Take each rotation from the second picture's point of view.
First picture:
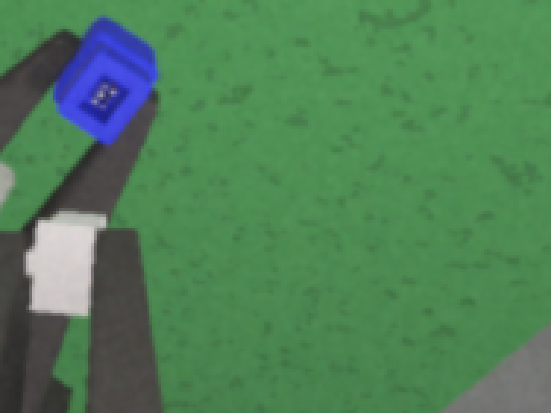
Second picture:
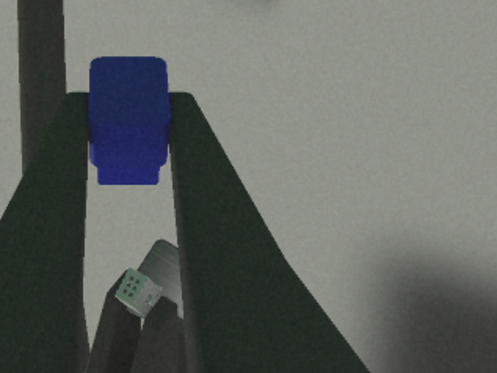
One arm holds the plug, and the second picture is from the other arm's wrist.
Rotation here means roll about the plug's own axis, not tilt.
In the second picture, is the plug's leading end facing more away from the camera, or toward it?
Toward
